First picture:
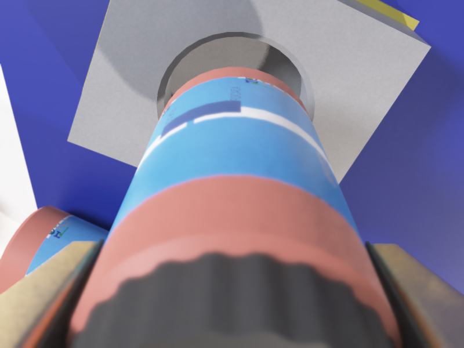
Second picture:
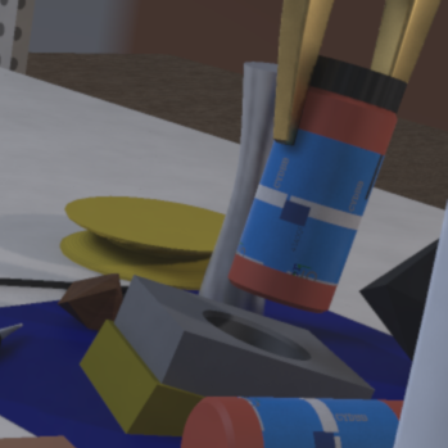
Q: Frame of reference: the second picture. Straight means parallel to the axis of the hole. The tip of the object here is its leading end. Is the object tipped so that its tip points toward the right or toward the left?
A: Its tip points toward the right.
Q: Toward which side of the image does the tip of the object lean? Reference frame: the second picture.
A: Right
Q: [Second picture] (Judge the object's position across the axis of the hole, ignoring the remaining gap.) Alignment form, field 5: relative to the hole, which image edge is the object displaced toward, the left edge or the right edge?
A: Right edge
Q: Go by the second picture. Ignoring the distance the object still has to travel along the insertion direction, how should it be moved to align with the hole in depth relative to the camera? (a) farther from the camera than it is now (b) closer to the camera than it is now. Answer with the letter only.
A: a
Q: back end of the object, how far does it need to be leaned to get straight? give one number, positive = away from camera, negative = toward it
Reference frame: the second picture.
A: -3.9°
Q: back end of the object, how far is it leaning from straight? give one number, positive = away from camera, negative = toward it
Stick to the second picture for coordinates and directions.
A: +3.9°
